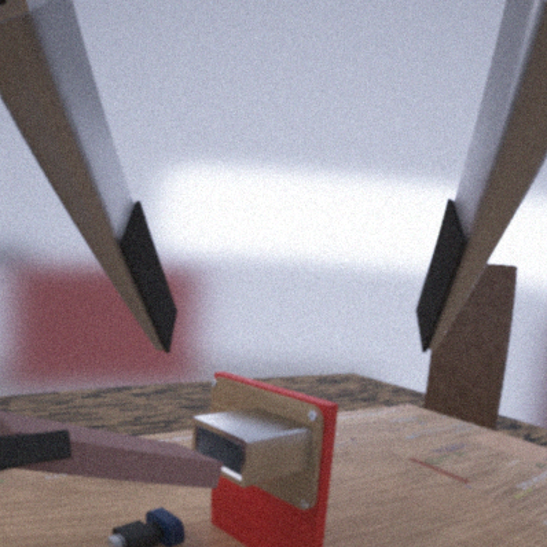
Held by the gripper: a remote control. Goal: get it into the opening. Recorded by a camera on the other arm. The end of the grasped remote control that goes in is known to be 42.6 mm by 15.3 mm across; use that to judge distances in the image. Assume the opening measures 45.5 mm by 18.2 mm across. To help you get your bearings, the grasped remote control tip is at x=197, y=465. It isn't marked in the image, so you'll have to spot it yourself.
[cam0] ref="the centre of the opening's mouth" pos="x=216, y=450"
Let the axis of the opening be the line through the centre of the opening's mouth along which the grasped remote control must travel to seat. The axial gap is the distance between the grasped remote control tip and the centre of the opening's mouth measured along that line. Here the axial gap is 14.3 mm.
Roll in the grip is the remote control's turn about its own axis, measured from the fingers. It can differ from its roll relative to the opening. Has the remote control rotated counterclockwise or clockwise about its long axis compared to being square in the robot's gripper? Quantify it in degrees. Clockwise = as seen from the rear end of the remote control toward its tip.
clockwise, 13°

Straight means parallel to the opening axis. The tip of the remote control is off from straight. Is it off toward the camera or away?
away

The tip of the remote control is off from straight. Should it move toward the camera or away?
toward
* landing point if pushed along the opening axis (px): x=216, y=460
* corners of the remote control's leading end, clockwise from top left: x=179, y=445, x=223, y=464, x=217, y=486, x=174, y=466

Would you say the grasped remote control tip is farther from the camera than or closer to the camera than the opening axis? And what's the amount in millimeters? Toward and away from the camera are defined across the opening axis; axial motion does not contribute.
farther, 2 mm

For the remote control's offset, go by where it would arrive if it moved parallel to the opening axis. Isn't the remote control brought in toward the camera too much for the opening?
No
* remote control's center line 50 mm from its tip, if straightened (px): x=121, y=482

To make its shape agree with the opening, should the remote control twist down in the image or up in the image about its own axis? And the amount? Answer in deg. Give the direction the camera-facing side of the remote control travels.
down, 1°

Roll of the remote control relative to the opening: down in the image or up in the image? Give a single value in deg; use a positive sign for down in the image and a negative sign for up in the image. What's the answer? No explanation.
-1
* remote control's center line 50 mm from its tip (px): x=128, y=456

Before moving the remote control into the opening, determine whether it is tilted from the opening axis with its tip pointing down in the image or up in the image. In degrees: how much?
down, 15°
